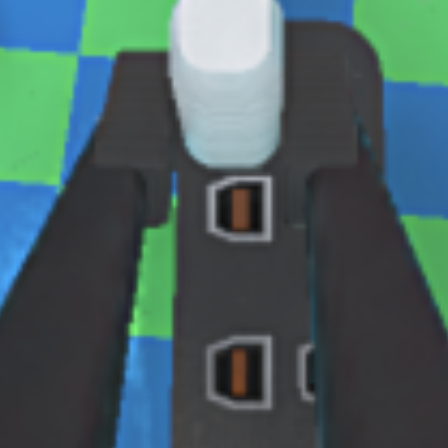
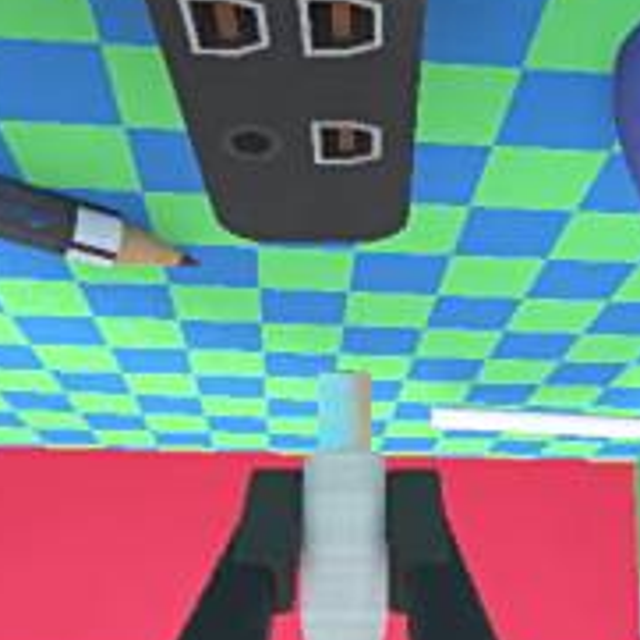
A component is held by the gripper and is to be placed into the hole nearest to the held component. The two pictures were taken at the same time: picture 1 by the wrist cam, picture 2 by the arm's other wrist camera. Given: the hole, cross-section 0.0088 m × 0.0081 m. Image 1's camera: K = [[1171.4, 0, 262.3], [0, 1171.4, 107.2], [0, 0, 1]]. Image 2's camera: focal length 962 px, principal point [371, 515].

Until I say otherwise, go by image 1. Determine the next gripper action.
It's lined up and straight, so guide it straight in.
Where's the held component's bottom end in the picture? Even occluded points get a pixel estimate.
[234, 143]
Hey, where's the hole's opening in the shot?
[239, 208]
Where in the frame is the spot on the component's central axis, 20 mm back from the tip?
[230, 92]
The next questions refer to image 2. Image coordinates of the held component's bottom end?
[345, 378]
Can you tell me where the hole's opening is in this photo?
[346, 142]
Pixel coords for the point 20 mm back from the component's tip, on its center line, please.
[344, 516]
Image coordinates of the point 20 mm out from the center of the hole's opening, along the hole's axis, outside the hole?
[346, 267]
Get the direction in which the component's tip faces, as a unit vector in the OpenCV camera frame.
[0.00, -0.98, 0.19]
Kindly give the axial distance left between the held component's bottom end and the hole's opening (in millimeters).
37.0
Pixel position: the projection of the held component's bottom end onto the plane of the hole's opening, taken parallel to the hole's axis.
[347, 142]
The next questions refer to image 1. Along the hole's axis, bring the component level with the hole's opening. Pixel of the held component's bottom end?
[239, 209]
